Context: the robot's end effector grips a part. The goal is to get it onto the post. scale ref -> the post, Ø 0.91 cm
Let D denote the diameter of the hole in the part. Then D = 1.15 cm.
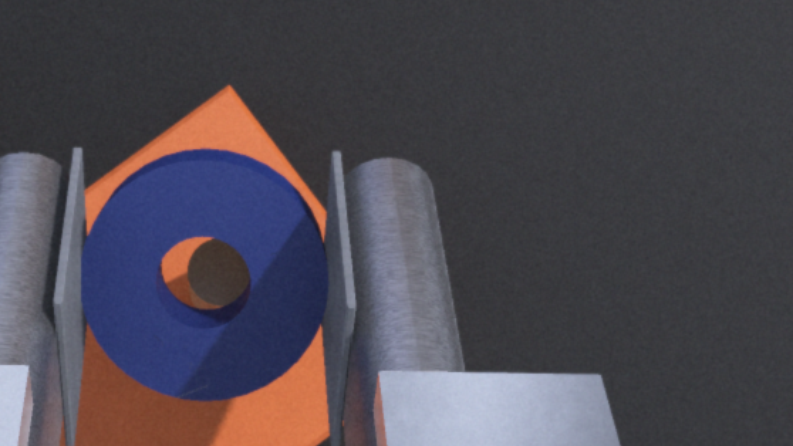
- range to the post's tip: 18.3 cm
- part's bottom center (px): (206, 265)
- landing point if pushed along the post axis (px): (206, 271)
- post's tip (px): (221, 271)
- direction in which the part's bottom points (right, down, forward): [0.06, -0.23, 0.97]
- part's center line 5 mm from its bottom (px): (204, 275)
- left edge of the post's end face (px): (187, 271)
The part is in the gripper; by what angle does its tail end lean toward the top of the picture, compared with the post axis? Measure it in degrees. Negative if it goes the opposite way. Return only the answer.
-20
